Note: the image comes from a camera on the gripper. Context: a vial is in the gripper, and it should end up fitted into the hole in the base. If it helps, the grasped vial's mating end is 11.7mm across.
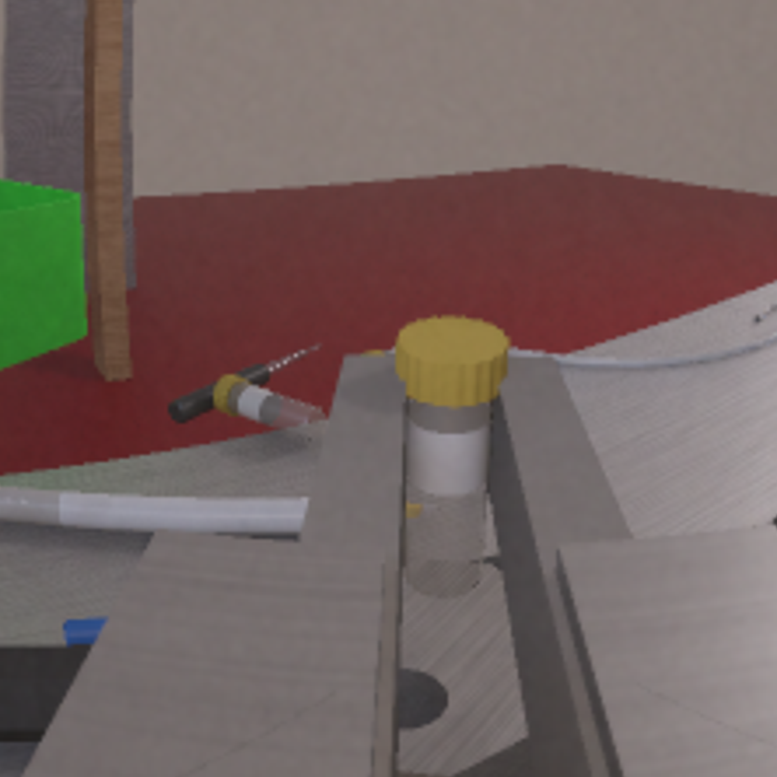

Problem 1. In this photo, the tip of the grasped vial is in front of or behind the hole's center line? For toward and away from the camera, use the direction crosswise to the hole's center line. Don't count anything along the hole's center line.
Behind
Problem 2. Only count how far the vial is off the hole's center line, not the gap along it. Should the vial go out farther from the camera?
No
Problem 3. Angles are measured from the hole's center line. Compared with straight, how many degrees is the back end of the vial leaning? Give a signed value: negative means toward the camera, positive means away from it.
-6°
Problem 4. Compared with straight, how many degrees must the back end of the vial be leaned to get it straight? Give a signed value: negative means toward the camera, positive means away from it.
+6°
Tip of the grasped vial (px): (442, 575)
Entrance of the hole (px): (399, 698)
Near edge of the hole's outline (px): (398, 730)
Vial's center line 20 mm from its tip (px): (447, 473)
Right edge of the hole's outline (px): (448, 698)
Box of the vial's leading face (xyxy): [407, 553, 477, 597]
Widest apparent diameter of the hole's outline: 98 px
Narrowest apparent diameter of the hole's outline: 61 px
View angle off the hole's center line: 46 degrees
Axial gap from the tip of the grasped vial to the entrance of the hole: 22.3 mm
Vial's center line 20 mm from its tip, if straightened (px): (445, 465)
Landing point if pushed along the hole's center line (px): (439, 677)
